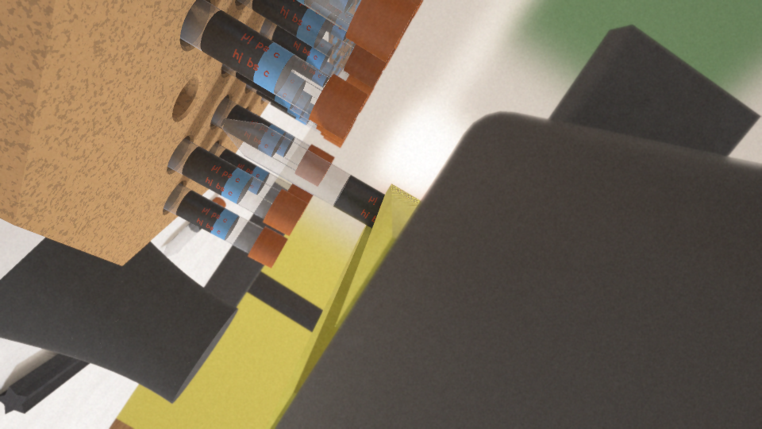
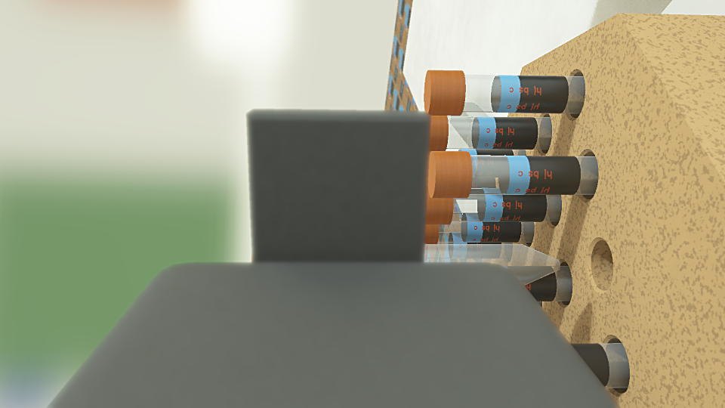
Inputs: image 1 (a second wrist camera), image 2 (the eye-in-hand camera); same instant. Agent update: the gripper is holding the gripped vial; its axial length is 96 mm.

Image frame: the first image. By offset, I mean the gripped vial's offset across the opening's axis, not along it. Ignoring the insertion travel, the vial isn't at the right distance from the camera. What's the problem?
It's too close to the camera.

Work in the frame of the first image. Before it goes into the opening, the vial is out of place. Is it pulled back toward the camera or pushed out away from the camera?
Pulled back

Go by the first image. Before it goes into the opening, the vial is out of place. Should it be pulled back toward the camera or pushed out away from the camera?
Pushed out

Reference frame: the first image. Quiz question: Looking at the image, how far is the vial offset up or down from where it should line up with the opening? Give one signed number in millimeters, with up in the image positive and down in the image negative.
-1.1 mm

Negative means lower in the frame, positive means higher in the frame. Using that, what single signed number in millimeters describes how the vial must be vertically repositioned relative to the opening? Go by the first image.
+1.1 mm
